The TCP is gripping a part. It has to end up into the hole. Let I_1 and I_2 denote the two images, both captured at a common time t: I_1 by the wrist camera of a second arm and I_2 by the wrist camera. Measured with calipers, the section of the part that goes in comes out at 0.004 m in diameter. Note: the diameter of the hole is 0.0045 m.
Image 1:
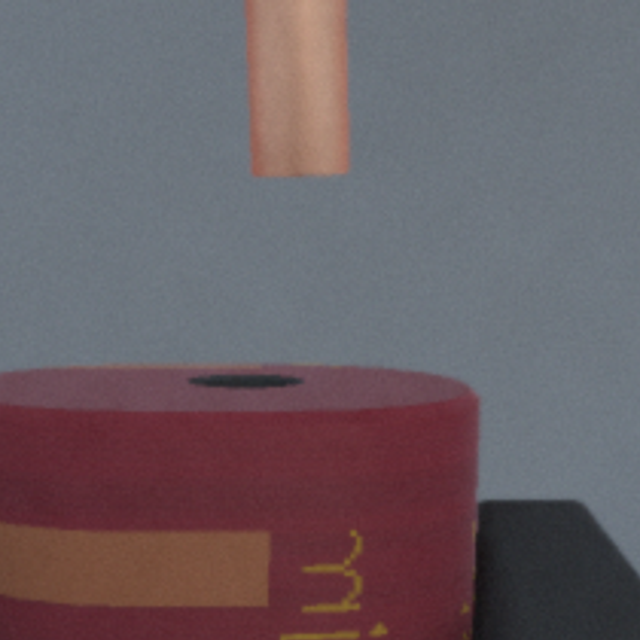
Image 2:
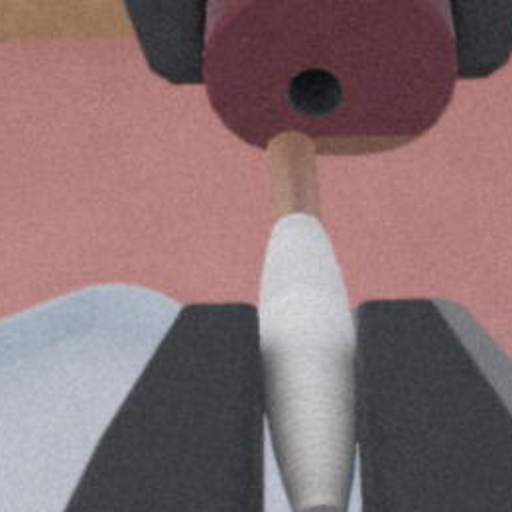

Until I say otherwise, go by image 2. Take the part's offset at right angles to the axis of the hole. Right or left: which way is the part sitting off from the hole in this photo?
left
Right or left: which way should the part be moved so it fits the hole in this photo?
right
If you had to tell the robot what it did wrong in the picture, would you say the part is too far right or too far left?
I'd say it's too far left.
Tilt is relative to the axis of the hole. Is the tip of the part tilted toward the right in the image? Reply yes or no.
no
